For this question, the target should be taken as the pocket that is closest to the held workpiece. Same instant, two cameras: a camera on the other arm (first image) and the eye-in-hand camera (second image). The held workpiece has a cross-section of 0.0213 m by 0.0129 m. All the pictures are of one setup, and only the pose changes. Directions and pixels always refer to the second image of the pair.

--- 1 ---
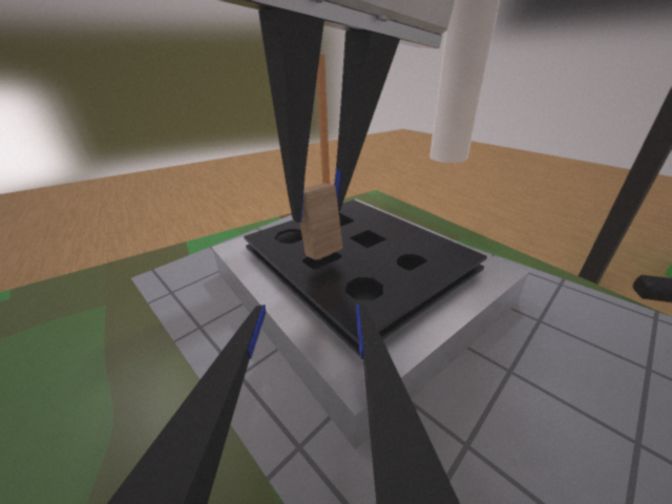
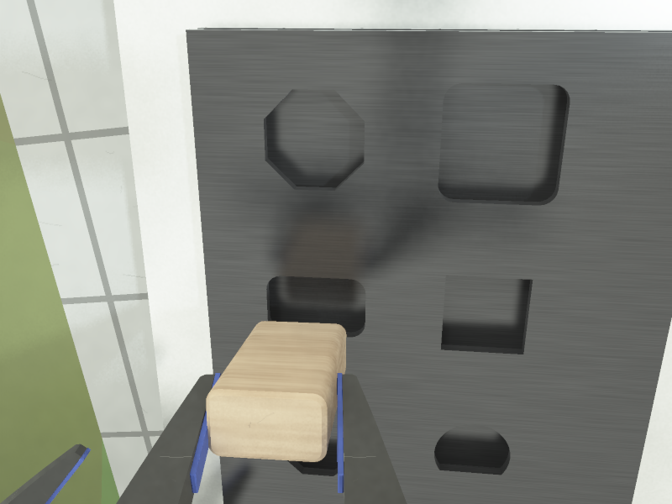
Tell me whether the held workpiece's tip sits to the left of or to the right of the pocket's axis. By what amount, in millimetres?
0 mm
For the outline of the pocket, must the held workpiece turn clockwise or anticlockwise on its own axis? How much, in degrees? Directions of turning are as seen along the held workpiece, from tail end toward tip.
0.7° clockwise
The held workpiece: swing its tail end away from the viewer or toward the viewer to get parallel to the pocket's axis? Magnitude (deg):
8.9° away
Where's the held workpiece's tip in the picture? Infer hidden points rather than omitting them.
[300, 347]
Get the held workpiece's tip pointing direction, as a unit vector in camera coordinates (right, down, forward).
[0.11, -0.22, 0.97]

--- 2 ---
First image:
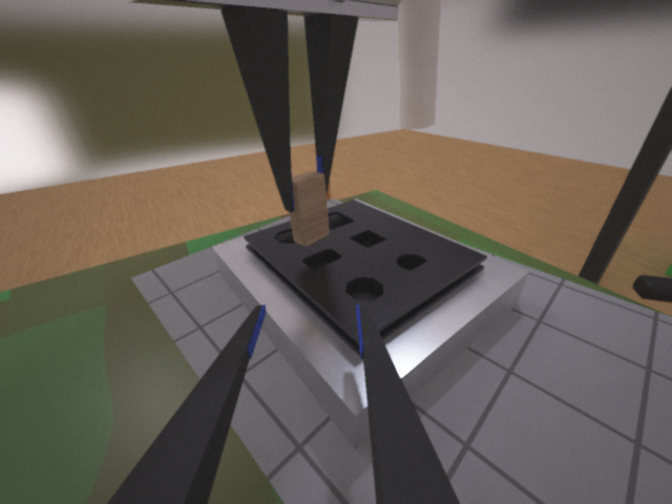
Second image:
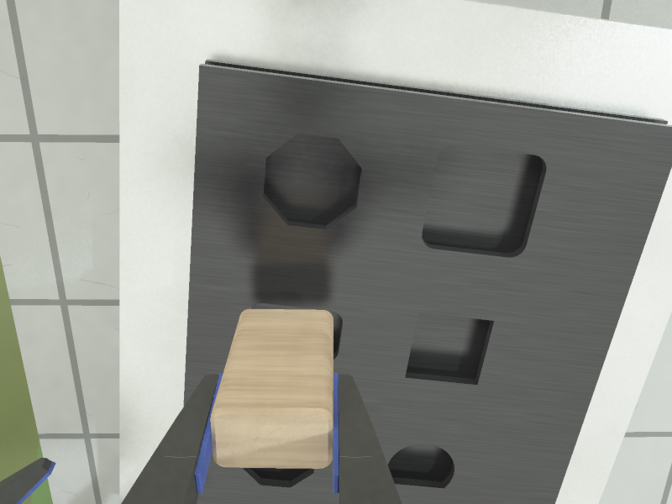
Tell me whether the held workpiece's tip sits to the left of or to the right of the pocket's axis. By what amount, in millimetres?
2 mm left
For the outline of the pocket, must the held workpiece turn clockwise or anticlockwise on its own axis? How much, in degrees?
6.6° clockwise
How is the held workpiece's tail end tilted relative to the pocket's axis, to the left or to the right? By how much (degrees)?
1.2° left
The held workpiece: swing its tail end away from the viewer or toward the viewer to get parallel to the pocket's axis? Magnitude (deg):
1.7° away
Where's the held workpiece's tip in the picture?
[287, 332]
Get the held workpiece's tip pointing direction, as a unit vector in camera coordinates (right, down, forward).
[0.00, -0.37, 0.93]
